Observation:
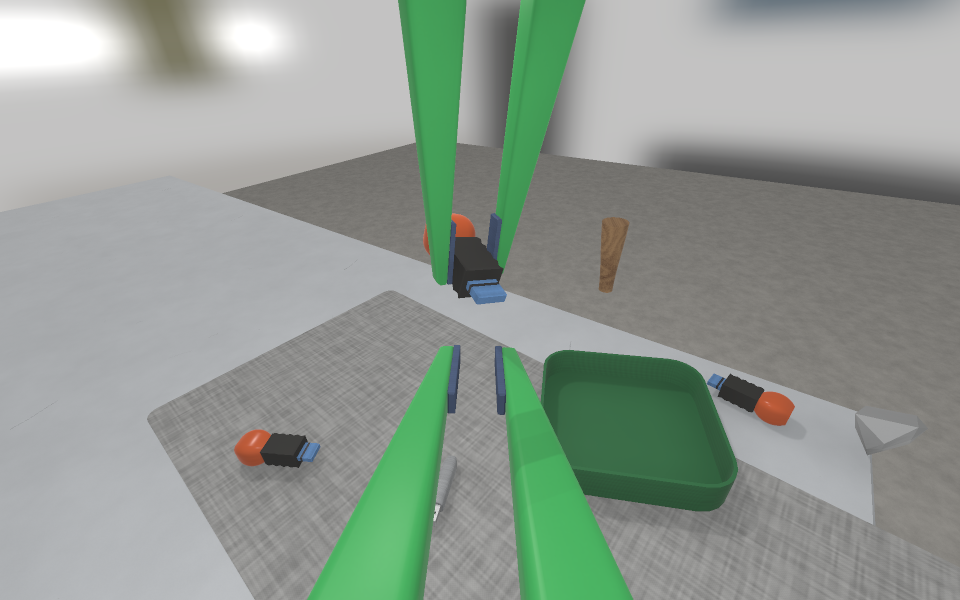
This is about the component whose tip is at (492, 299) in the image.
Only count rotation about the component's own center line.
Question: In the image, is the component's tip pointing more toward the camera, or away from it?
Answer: Toward

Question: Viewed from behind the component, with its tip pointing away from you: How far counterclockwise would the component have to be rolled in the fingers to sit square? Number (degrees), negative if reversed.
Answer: -6.3
